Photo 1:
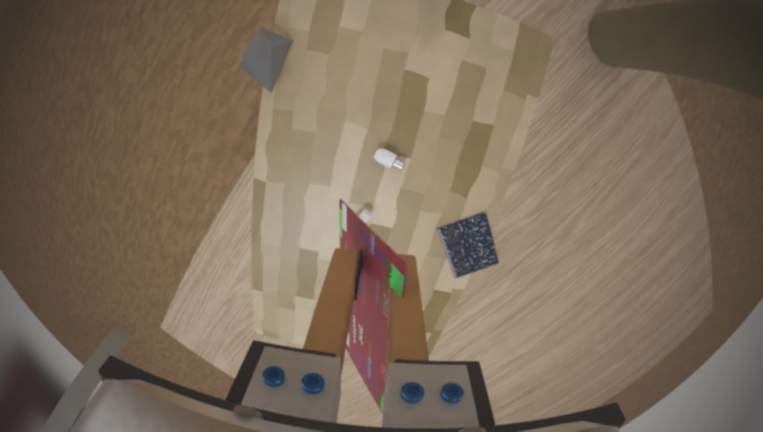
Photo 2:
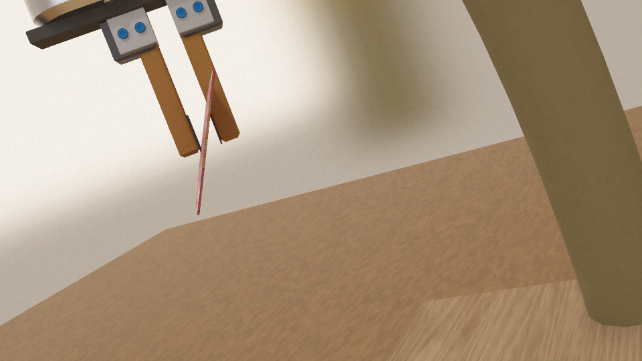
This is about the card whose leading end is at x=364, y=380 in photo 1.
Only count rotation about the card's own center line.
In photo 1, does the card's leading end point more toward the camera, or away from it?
Away

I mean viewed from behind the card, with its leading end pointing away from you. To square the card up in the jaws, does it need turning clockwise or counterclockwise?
Clockwise
